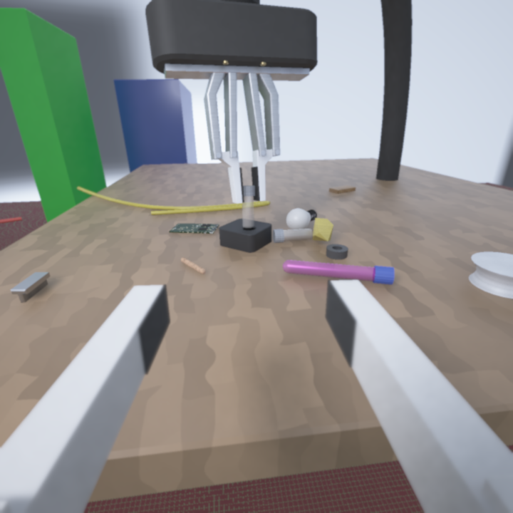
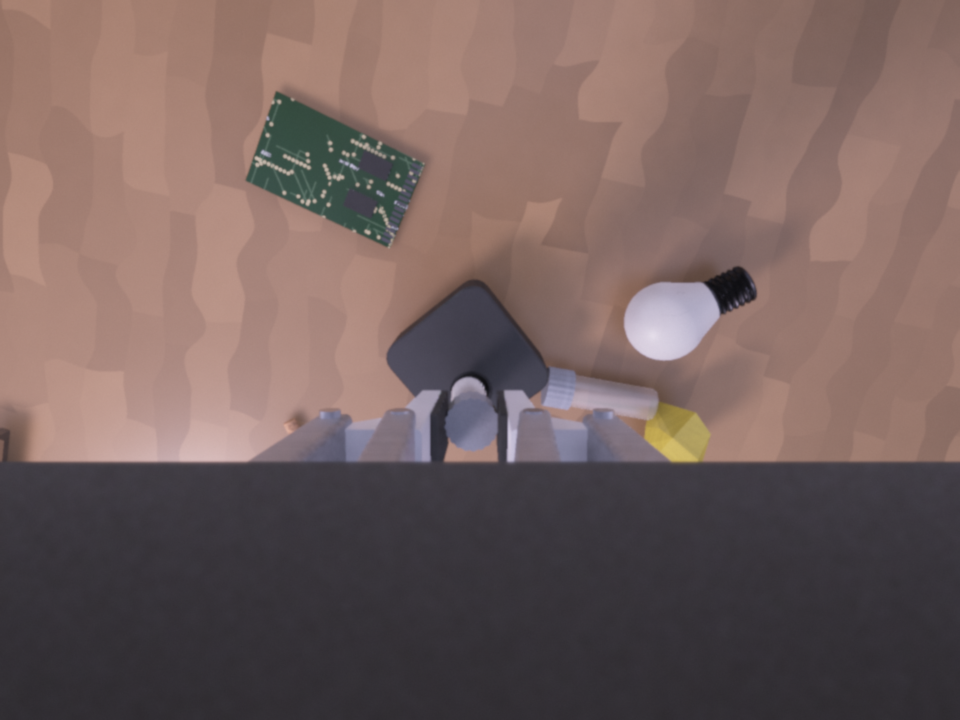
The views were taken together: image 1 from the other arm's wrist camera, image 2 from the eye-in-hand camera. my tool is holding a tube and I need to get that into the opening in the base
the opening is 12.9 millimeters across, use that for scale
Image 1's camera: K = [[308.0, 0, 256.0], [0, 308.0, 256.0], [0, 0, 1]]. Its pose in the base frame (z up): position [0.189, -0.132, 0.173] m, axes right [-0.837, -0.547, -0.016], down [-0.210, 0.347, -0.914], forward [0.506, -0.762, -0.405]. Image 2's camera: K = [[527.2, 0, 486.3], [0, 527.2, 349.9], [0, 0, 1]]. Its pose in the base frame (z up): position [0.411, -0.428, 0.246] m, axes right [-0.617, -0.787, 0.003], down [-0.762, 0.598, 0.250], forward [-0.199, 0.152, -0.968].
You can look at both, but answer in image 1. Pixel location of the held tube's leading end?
[248, 226]
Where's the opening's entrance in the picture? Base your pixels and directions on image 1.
[249, 228]
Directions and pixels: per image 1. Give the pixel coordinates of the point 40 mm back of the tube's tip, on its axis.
[247, 187]
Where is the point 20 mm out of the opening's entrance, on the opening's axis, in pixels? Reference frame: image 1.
[248, 209]
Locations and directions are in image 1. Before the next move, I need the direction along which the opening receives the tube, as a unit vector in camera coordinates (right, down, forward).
[0.02, 0.91, 0.41]
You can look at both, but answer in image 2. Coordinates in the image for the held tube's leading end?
[468, 393]
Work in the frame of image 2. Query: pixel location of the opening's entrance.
[471, 391]
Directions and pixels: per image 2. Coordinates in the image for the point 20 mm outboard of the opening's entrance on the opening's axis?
[469, 412]
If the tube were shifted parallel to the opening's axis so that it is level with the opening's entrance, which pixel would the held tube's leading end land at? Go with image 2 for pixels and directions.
[468, 392]
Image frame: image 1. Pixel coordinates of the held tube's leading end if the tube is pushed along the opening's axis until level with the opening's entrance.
[248, 228]
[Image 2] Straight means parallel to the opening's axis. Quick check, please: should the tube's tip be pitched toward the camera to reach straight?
Yes
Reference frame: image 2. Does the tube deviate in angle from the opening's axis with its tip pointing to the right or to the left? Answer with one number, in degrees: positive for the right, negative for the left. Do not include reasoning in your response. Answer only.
-2
